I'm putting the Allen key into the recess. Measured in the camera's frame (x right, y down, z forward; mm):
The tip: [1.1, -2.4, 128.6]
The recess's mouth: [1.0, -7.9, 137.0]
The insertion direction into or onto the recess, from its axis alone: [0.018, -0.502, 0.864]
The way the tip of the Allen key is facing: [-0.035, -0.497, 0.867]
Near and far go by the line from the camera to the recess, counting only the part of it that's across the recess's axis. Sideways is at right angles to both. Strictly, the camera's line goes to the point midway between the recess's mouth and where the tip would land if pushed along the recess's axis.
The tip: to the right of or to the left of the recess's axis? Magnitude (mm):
Right, 0.3 mm

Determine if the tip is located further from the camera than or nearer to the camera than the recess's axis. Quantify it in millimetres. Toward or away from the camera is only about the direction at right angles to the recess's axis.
Further, 0.5 mm

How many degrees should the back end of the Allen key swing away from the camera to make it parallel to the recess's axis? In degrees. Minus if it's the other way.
0

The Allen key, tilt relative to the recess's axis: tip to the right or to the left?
Left
